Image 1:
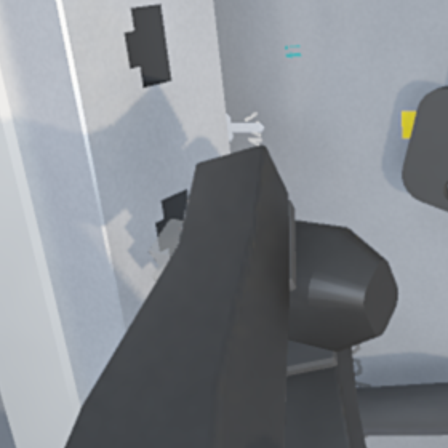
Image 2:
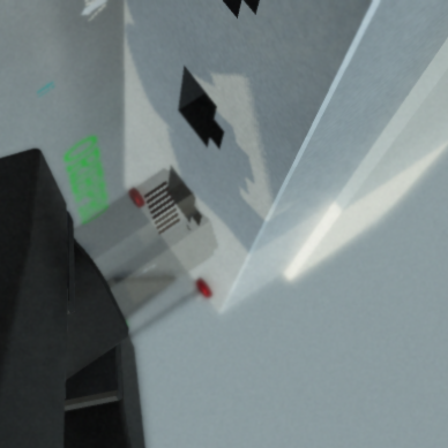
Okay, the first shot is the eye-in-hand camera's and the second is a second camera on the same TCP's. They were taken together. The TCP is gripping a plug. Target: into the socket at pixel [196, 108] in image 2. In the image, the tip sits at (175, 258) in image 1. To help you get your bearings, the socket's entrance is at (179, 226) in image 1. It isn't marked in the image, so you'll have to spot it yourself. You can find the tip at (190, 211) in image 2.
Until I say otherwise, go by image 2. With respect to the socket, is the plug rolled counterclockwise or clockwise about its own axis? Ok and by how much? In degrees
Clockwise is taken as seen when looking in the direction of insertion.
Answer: Counterclockwise, 30°

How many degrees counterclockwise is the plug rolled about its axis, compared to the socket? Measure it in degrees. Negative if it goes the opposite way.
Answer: 30

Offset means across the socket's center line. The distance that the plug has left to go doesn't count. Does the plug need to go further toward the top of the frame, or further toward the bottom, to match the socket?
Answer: Further toward the top

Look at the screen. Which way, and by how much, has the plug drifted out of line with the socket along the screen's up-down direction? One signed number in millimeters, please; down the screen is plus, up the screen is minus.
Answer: +10.8 mm

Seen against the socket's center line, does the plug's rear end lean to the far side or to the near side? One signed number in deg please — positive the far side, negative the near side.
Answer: 0

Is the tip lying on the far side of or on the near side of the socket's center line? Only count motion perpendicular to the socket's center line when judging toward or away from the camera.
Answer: Near side

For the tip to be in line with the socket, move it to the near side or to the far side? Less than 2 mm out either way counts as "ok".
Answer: Far side
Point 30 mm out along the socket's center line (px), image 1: (326, 250)
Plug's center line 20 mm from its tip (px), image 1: (279, 278)
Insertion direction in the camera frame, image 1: [-0.84, -0.16, 0.52]
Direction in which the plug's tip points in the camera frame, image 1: [-0.83, -0.17, 0.53]
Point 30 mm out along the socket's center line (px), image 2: (5, 231)
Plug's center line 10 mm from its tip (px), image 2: (126, 254)
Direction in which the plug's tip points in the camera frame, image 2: [0.82, -0.56, 0.07]
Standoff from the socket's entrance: 9.0 mm
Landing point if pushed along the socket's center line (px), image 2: (248, 173)
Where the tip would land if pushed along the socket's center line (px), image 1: (134, 250)

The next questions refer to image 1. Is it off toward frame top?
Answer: No

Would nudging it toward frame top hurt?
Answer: No
